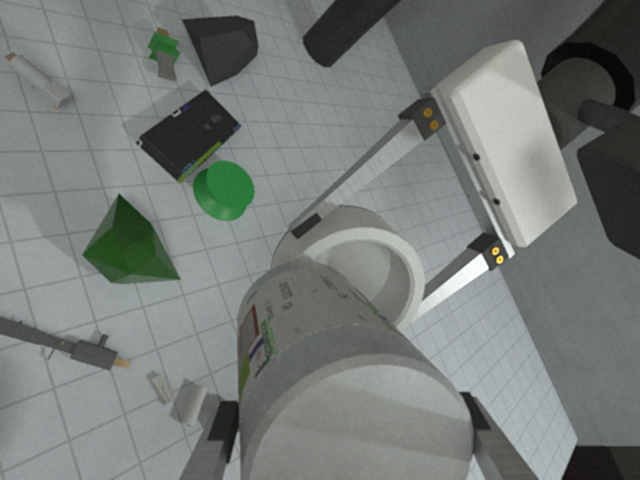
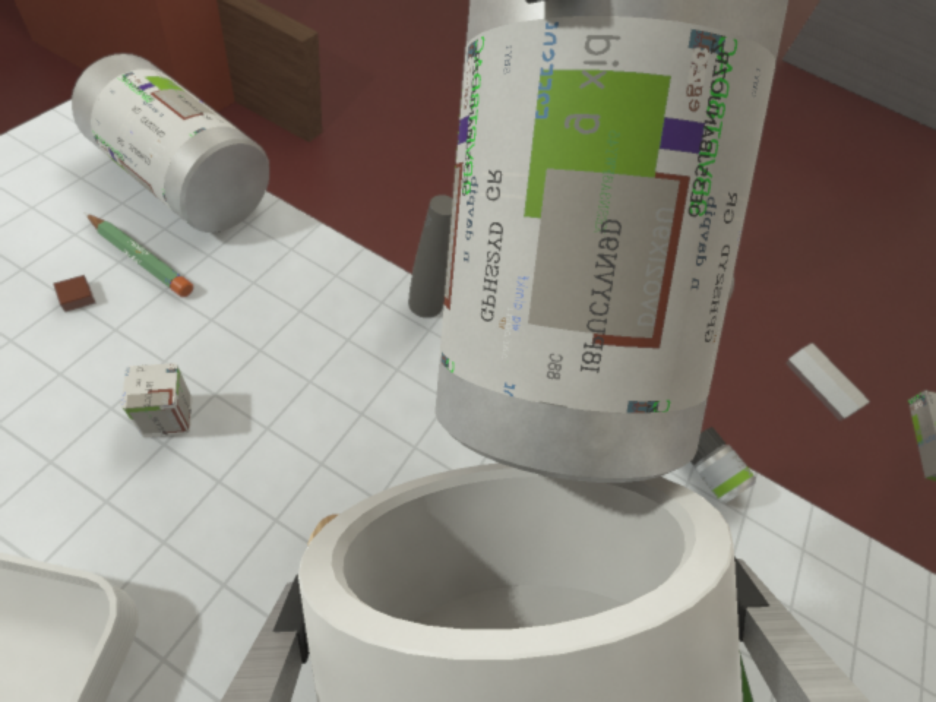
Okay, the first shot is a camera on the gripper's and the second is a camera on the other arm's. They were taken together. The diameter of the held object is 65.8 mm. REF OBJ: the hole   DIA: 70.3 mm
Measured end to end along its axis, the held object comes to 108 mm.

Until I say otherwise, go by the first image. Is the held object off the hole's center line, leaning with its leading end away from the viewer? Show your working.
Leading end at (300, 320)
50 mm back along its center line: (320, 366)
If it were straight, that would be at (321, 391)
The difference has a component of 20.1 px toward the viewer
At about 1.81 px/mm, that's 20.1 / 1.81 = 11.1 mm
Its tail end leans asin(11.1 / 50) = 13° that way, so its leading end points away from the viewer
So: Yes
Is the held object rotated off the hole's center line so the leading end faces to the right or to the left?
Left
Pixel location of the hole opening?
(354, 298)
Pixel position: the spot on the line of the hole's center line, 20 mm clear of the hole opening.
(365, 318)
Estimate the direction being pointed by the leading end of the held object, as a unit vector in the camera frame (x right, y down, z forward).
[-0.21, -0.18, 0.96]
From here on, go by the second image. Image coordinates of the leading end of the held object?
(561, 426)
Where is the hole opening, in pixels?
(508, 525)
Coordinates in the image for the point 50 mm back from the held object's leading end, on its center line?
(588, 230)
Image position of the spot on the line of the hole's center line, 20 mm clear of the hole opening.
(499, 433)
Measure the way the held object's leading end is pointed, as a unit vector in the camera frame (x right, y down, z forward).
[-0.09, 0.97, 0.24]
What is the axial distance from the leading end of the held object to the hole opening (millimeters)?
12.4 mm
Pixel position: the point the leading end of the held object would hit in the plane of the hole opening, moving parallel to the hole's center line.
(565, 473)
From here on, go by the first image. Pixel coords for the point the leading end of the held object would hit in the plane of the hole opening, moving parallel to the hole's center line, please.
(296, 307)
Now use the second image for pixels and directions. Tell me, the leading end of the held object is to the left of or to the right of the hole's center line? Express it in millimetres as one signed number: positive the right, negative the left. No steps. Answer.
14.2
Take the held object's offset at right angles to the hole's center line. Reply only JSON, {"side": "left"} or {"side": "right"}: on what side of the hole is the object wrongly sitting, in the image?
{"side": "right"}
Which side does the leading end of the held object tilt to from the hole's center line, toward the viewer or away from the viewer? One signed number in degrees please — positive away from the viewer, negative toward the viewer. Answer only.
6
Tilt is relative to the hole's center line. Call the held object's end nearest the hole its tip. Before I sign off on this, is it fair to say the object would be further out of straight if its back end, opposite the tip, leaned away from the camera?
No
